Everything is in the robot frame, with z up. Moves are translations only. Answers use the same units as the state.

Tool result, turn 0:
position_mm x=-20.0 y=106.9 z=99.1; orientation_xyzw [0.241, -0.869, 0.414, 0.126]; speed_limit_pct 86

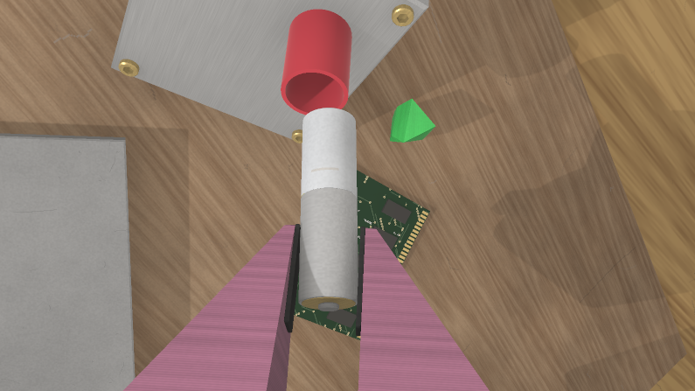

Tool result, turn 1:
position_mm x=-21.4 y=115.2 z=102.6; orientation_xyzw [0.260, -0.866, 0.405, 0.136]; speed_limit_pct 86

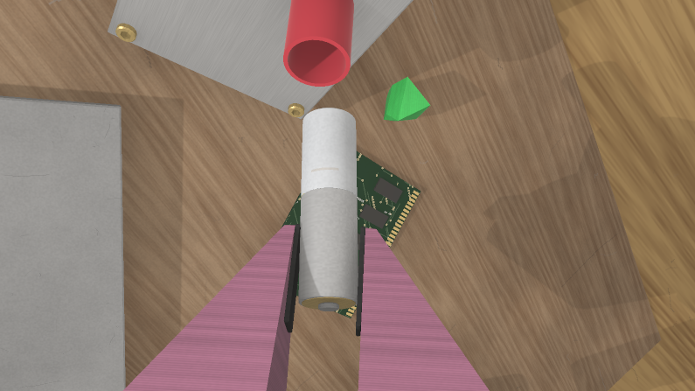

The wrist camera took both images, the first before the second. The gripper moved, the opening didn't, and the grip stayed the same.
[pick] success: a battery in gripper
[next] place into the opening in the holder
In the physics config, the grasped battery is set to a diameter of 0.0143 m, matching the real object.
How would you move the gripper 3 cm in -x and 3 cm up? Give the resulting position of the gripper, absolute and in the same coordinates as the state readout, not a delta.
x=-51.4 y=115.2 z=132.6
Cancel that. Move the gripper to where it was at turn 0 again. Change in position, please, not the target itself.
x=1.4 y=-8.3 z=-3.5
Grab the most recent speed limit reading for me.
86%
